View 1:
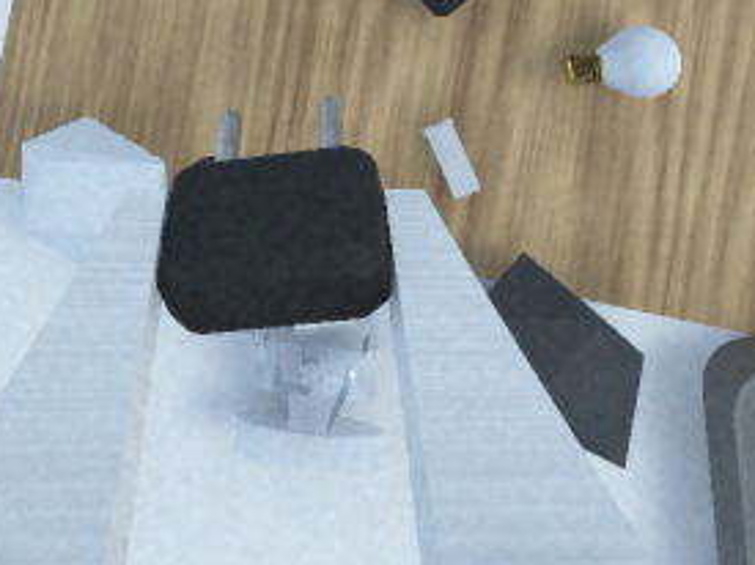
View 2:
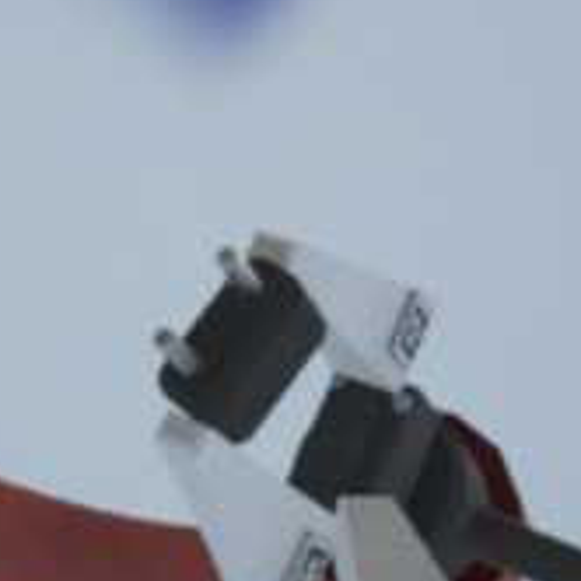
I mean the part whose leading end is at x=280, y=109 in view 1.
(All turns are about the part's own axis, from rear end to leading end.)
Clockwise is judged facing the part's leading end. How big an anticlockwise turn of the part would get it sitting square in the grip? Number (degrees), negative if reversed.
12

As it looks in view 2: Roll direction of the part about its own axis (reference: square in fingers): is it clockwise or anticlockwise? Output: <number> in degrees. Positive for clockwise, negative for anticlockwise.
12

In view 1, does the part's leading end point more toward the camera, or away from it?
away

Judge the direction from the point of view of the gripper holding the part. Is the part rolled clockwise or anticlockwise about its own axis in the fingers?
anticlockwise
